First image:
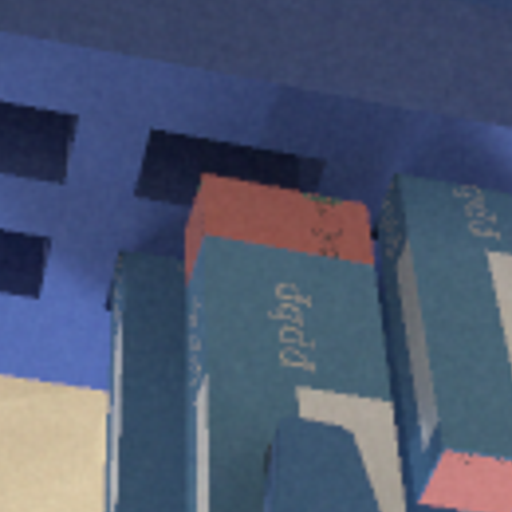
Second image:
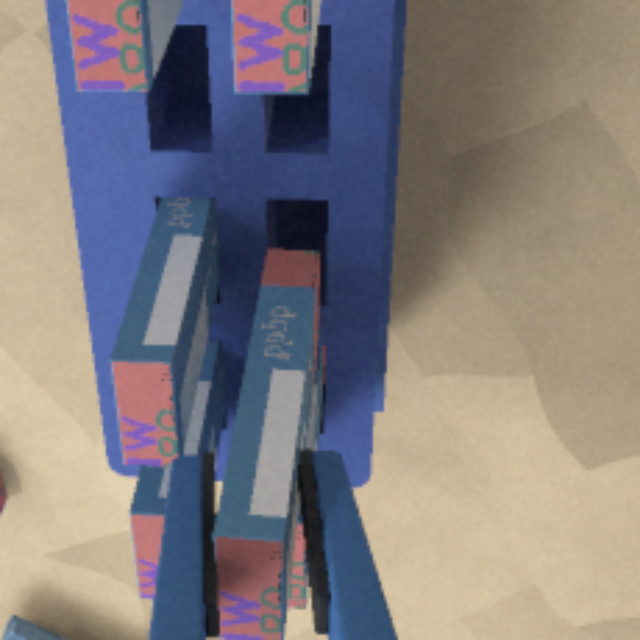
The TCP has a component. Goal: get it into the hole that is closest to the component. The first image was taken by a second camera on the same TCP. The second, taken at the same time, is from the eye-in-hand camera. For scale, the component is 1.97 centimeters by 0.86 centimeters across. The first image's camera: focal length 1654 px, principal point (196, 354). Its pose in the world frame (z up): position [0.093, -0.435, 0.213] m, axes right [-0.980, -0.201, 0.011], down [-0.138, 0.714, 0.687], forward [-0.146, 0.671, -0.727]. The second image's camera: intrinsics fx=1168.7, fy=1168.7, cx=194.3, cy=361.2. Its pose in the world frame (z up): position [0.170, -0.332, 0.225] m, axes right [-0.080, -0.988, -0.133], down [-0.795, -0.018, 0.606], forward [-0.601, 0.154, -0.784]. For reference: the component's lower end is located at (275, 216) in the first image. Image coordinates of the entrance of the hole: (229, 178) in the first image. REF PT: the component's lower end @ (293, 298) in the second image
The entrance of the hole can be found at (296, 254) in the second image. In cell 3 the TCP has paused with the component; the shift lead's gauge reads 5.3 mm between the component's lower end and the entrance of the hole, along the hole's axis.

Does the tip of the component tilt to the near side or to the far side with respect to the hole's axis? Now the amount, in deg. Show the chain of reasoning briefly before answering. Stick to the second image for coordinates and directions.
If it were straight, the component would be seen about 35° from end-on
It's seen about 35° from end-on
Its rear end leans 35 - 35 = 0°
Final answer: 0 degrees
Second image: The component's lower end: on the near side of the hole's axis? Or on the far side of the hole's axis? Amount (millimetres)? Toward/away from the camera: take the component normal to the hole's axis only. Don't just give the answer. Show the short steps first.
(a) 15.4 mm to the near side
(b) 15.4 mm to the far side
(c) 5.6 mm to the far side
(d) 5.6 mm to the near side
The second image: tip at (293, 298), hole at (296, 254)
The first image: tip at (275, 216), hole at (229, 178)
Let g be the gap along the axis, d the offset away from the second image's camera, and s the offset to the right in the second image
s ≈ 0.3 mm
In the second image it looks 7.5 mm out along the axis: 0.54 g + 0.84 d = 7.5
In the first image it looks 5.3 mm across the axis (right is positive): 0.93 d + 0.37 s = 5.3
Solving: g = 5.2 mm, d = 5.6 mm
Final answer: c
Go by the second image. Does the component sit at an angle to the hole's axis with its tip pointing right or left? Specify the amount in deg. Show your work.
Tip at (293, 298)
50 mm back along its center line: (262, 504)
If it were straight, that would be at (269, 505)
The difference has a component of 6.4 px left
At about 7.34 px/mm, that's 6.4 / 7.34 = 0.9 mm
Its rear end leans asin(0.9 / 50) = 1° that way, so its tip points right
Final answer: 1 degree right
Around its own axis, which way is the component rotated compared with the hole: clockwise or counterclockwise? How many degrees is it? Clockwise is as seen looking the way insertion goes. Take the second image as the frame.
1 degree clockwise
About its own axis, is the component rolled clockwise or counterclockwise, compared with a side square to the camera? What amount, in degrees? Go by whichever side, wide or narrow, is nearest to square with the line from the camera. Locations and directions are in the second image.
7 degrees counterclockwise
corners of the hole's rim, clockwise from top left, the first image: (150, 128), (327, 160), (303, 226), (133, 196)
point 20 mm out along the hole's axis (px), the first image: (233, 288)
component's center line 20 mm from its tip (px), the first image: (283, 333)
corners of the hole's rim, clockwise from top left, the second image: (265, 198), (328, 199), (326, 306), (267, 304)
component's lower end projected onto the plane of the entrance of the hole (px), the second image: (295, 281)
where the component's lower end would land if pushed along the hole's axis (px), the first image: (273, 188)
